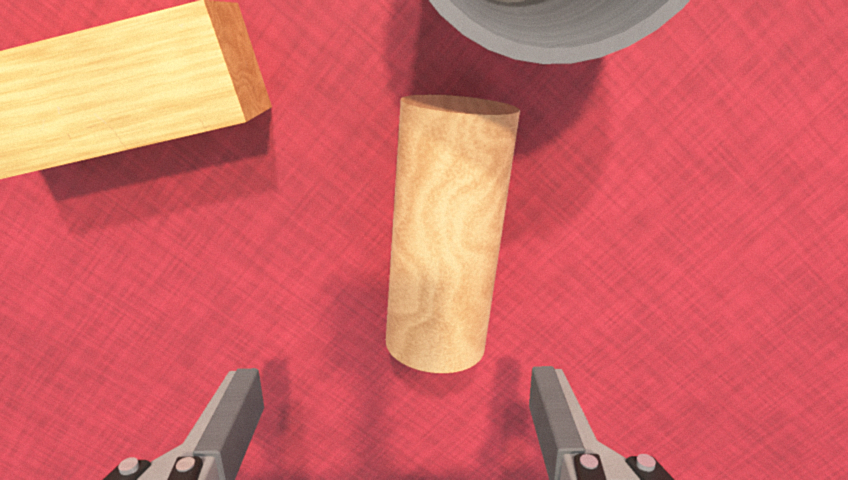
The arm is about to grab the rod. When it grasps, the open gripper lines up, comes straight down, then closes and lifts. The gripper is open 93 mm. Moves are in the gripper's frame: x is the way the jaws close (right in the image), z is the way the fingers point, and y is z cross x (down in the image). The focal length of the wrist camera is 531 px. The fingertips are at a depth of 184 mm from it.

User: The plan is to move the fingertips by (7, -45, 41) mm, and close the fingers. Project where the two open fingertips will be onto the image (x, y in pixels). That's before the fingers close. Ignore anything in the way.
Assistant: (296, 226) and (537, 224)

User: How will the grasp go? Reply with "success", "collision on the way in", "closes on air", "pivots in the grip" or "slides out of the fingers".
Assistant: success

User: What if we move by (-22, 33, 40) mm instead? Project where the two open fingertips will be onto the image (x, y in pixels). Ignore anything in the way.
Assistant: (246, 392) and (458, 391)

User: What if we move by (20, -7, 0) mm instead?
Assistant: (319, 371) and (591, 369)
